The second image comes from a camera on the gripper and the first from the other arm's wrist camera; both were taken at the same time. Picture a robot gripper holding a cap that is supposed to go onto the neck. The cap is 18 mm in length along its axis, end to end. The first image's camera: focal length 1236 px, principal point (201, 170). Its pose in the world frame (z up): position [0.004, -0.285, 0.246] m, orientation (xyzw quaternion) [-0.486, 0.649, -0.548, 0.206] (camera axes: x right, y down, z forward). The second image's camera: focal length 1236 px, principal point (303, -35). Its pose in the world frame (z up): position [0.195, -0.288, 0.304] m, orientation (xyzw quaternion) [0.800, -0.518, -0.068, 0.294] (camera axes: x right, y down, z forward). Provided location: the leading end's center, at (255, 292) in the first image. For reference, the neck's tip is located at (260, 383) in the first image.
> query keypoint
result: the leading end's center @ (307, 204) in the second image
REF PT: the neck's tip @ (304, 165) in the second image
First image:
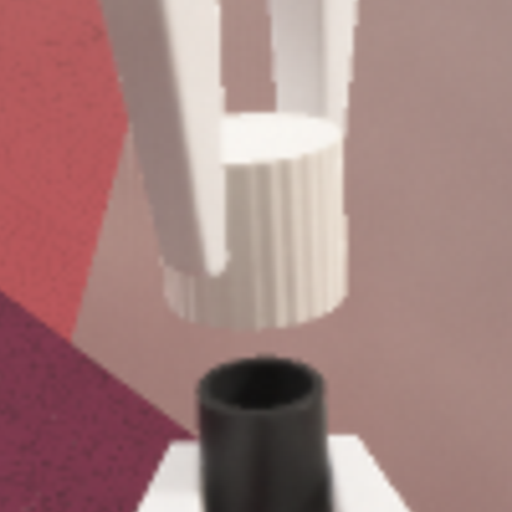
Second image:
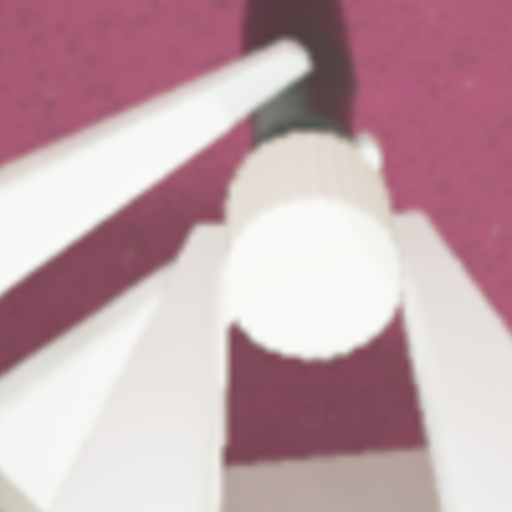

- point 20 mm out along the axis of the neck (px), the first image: (251, 218)
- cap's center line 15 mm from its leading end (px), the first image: (248, 163)
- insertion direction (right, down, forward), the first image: [0.06, 0.96, 0.29]
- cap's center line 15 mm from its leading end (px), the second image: (312, 265)
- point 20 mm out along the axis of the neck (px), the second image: (310, 238)
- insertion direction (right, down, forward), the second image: [-0.03, -0.29, 0.96]
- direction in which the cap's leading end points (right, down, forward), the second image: [-0.03, -0.29, 0.96]
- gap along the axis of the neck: 0.0113 m
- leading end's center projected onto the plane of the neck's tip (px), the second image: (304, 165)
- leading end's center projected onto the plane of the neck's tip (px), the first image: (260, 383)

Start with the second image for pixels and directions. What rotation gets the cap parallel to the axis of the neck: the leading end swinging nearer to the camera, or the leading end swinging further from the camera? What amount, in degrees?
0 deg
